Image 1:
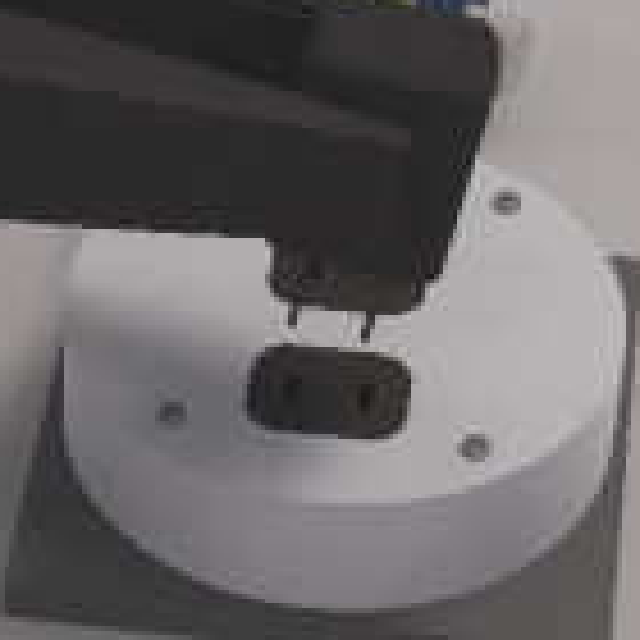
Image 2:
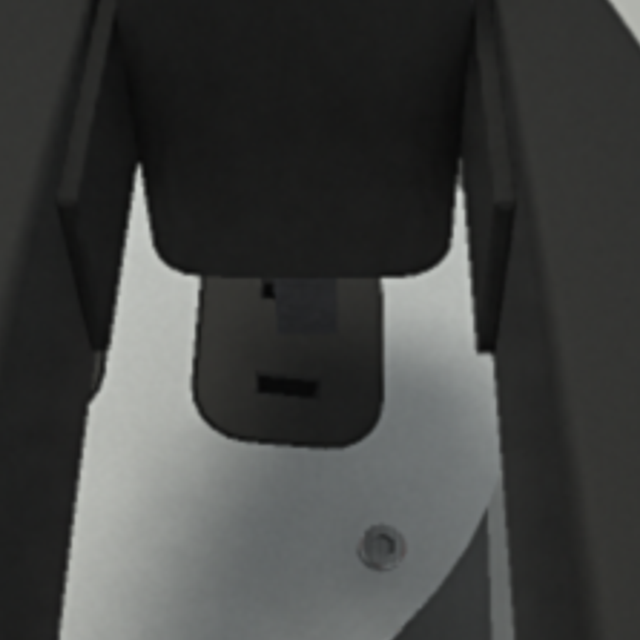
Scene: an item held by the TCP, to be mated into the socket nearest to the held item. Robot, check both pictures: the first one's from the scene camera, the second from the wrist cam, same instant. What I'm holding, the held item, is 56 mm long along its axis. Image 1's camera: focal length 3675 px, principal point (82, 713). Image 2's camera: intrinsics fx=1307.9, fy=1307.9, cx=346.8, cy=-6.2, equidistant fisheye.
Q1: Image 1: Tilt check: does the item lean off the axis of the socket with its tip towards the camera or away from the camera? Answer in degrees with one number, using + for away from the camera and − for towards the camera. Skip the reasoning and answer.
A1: -9
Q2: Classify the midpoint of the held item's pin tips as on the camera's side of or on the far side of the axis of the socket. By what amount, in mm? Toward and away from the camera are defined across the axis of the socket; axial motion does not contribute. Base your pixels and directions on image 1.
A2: 0.0 mm
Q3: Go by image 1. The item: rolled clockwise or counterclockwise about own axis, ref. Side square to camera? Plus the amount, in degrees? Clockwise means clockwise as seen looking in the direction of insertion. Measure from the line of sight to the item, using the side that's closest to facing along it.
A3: Counterclockwise, 3 degrees
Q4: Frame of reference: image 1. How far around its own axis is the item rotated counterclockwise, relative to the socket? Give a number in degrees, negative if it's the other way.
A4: 0
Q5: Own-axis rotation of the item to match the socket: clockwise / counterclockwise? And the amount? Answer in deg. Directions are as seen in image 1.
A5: 0 degrees
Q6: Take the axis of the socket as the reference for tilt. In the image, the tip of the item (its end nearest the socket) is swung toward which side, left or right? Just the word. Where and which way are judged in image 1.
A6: left
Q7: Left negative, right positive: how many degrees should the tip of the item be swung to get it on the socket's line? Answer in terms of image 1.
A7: 10°
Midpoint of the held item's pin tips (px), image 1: (328, 326)
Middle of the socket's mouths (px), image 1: (328, 391)
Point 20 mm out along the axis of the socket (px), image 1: (334, 303)
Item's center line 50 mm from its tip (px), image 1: (399, 69)
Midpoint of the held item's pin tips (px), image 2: (308, 284)
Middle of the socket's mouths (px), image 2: (290, 337)
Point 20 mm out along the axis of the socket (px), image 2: (315, 255)
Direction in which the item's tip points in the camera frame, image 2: [0.00, 0.78, 0.63]
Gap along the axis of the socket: 14.9 mm
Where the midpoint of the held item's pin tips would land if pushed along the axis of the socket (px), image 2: (290, 343)
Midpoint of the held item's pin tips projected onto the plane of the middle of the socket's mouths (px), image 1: (324, 391)
